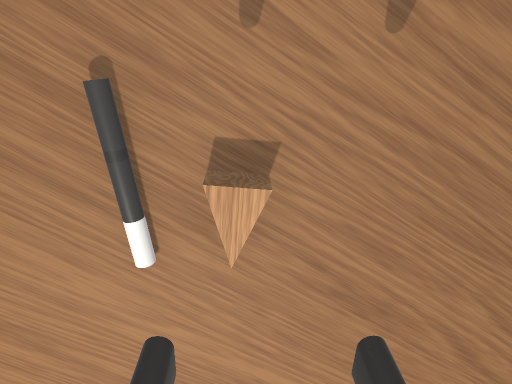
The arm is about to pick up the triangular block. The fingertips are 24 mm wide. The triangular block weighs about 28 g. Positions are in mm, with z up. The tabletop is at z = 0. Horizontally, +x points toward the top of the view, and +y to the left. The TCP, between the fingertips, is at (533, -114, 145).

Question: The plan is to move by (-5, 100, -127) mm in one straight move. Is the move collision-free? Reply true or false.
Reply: true

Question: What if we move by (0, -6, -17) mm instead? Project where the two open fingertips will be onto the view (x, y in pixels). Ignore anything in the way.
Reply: (196, 324) and (354, 324)

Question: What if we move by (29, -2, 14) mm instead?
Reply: (163, 329) and (384, 329)

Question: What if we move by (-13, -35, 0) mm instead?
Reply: (269, 382) and (437, 380)
